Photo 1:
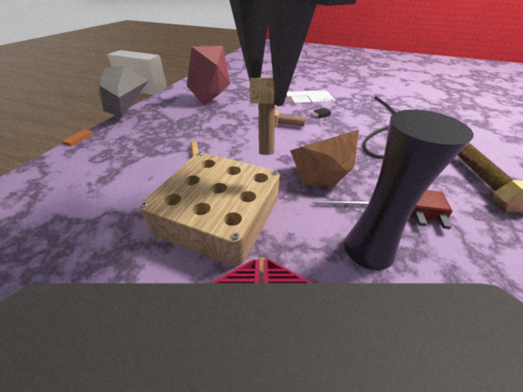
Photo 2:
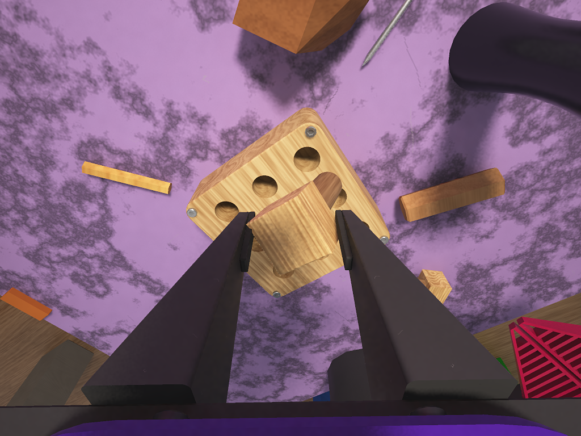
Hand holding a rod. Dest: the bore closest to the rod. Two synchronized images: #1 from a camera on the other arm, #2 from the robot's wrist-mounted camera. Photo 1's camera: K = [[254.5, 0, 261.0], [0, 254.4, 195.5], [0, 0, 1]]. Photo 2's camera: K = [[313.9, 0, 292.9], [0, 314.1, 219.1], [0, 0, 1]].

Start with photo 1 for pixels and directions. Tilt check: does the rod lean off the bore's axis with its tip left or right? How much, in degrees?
right, 1°
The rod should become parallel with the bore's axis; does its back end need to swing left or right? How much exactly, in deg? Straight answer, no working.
right, 1°
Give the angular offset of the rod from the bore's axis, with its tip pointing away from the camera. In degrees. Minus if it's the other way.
-21
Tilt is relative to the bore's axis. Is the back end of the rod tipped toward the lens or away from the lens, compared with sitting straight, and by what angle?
Away from the lens, 21°
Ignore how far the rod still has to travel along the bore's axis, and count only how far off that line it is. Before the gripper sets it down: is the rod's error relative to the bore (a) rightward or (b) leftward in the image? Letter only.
a
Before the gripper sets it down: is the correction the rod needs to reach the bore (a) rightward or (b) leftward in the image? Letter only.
b
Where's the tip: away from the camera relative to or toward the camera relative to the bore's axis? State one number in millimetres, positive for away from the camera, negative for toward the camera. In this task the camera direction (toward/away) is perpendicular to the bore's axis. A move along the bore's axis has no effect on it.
-7.0
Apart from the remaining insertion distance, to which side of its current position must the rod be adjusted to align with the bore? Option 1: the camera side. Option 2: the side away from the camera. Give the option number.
2
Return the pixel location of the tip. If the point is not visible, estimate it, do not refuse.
(266, 153)
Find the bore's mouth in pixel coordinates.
(260, 177)
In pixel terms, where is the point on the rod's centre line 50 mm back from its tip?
(266, 92)
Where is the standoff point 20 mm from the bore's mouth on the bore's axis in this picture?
(260, 161)
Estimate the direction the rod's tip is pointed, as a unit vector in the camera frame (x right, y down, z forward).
[0.01, 0.93, 0.37]
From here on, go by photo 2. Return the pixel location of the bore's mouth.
(306, 159)
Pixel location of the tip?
(327, 185)
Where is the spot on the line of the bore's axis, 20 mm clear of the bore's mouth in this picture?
(308, 174)
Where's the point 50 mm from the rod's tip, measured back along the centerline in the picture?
(297, 225)
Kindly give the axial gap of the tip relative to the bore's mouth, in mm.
33.2 mm
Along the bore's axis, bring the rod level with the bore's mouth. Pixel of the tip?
(322, 159)
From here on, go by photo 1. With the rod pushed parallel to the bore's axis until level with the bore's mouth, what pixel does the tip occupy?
(265, 182)
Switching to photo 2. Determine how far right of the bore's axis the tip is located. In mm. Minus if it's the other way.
8.6
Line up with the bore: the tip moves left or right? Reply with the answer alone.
left
